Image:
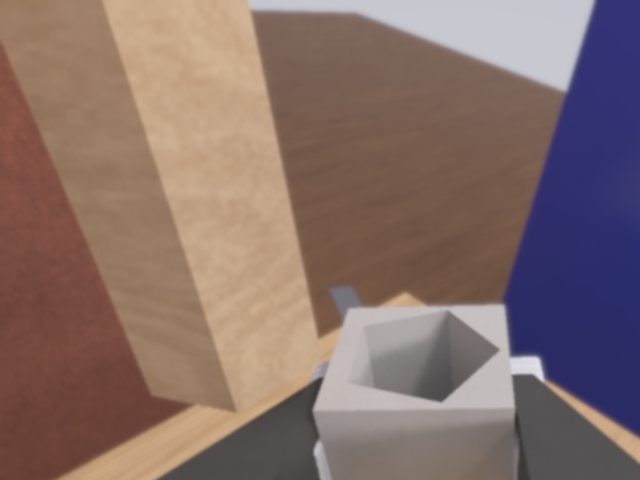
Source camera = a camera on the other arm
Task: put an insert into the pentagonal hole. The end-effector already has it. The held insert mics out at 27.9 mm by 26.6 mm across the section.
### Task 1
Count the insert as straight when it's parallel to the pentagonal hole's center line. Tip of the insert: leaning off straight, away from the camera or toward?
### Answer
Toward

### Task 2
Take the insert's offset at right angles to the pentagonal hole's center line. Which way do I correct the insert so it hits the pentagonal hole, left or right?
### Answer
right

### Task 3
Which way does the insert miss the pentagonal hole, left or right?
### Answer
left
